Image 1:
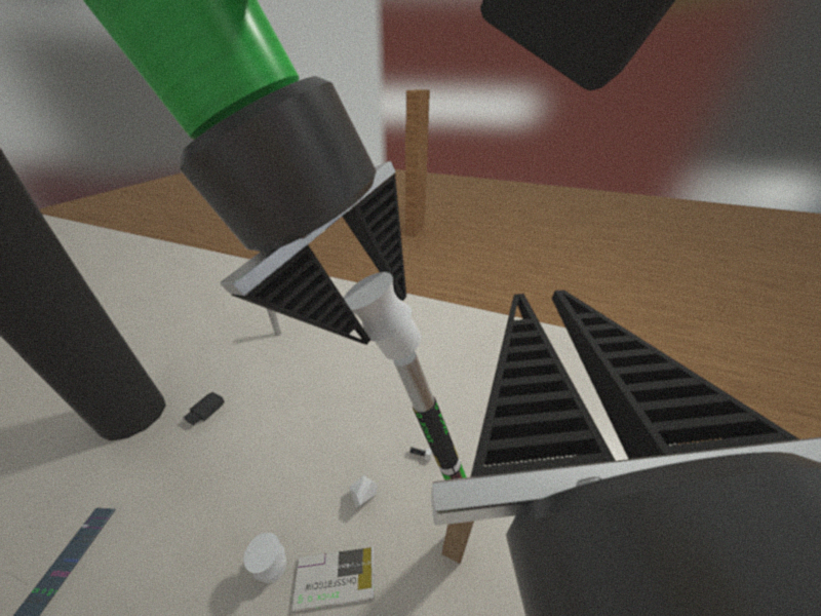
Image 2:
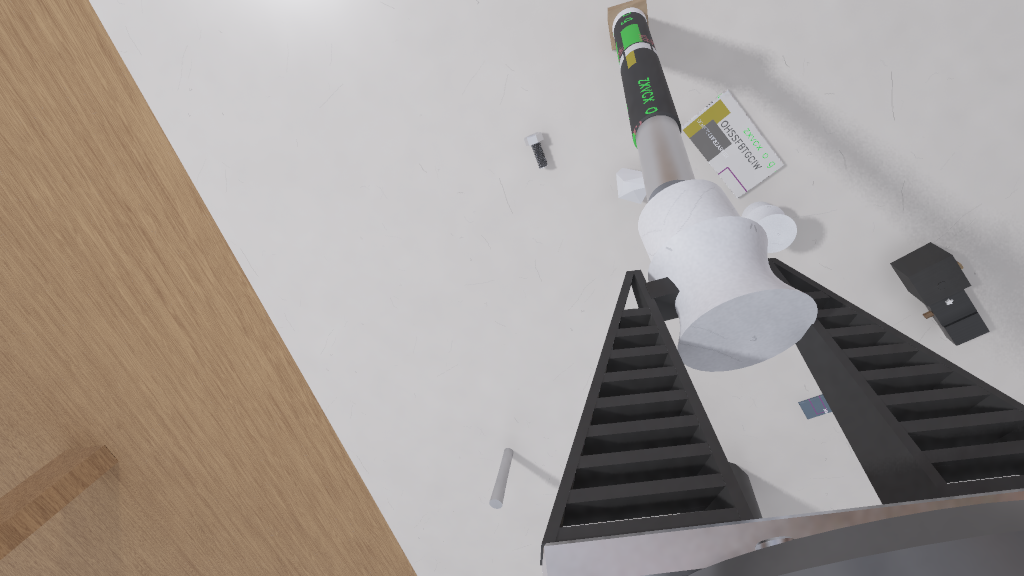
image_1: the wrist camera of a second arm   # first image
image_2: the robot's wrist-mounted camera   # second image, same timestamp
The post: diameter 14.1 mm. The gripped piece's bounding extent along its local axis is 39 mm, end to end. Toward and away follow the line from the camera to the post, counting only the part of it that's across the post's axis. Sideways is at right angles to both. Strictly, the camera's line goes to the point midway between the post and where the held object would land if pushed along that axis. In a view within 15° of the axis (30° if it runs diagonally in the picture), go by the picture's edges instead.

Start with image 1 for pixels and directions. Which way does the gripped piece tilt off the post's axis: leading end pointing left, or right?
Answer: right

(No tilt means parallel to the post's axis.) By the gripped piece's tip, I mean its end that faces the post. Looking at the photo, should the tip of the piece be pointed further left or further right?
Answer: It should be pointed further left.

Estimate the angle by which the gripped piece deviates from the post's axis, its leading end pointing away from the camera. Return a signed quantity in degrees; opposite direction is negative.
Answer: 5

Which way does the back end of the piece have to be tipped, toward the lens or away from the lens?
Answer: Away from the lens

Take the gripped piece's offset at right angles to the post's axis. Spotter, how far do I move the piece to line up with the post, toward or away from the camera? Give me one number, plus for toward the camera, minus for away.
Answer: -2.1 mm

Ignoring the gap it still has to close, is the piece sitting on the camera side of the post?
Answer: Yes
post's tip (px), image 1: (404, 357)
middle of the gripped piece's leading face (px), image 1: (402, 344)
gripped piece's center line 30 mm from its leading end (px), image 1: (376, 304)
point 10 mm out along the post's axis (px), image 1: (398, 344)
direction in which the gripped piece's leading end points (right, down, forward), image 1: [0.43, 0.73, 0.53]
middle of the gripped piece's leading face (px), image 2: (681, 215)
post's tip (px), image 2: (673, 200)
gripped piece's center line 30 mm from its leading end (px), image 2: (726, 300)
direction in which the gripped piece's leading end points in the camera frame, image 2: [-0.10, -0.73, 0.67]
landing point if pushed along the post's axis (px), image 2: (675, 192)
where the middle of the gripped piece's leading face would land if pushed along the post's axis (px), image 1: (408, 358)
